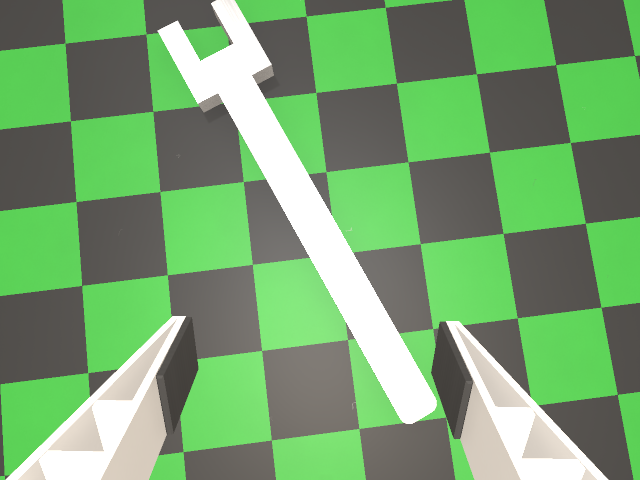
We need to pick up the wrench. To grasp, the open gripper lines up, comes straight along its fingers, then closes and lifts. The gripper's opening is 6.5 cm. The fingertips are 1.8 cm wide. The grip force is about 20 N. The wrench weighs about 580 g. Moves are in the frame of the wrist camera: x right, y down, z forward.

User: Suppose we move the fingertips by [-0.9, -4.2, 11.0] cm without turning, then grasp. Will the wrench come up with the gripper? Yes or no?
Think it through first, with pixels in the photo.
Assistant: Open fingertips: [240, 214] and [361, 217]
Their height above the table: 1.1 cm
Way in: clear.
The fingers overlap it by 0.7 cm from their tips.
They meet a corner or a slope.
That's too steep for friction to hold.
Answer: No
